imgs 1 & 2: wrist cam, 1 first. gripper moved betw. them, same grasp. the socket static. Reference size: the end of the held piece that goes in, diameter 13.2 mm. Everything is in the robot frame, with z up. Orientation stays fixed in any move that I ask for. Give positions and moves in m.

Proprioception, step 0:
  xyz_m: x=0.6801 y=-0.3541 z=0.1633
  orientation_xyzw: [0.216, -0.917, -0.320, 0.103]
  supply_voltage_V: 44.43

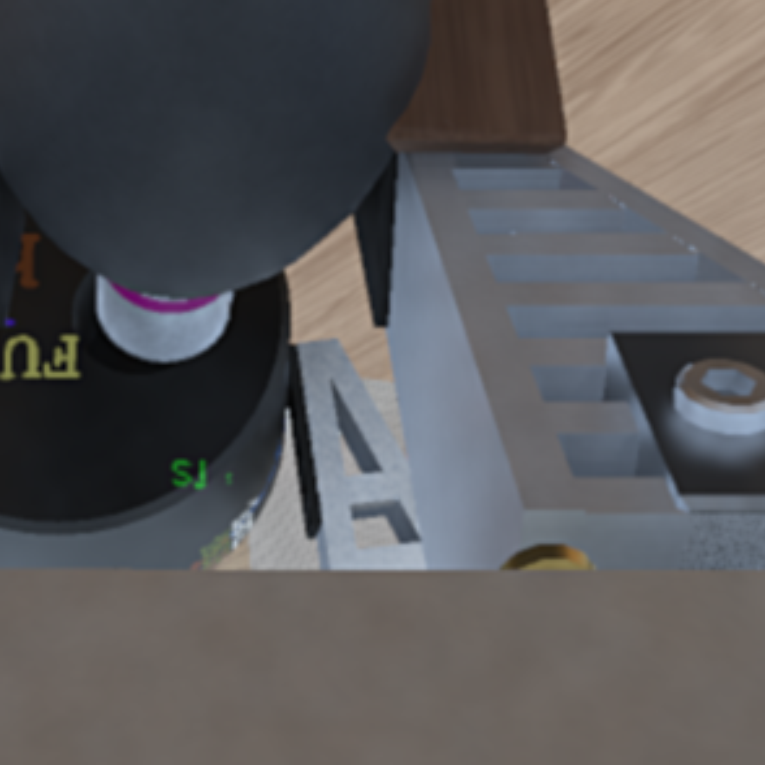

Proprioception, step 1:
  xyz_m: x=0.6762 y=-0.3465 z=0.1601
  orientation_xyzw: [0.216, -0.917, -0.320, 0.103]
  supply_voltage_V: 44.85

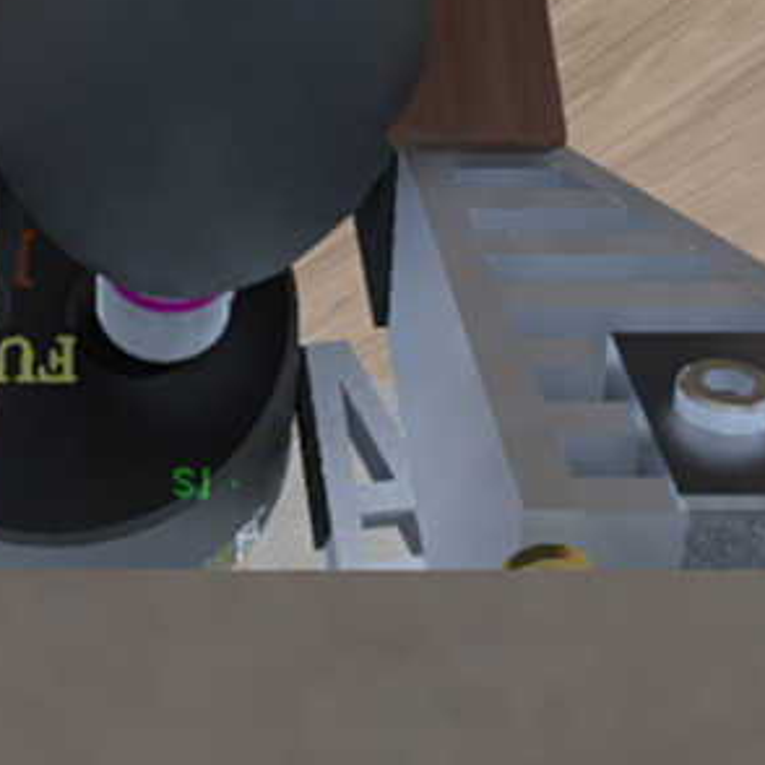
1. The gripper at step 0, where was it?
x=0.6801 y=-0.3541 z=0.1633

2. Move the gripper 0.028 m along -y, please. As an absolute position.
x=0.6762 y=-0.3745 z=0.1601
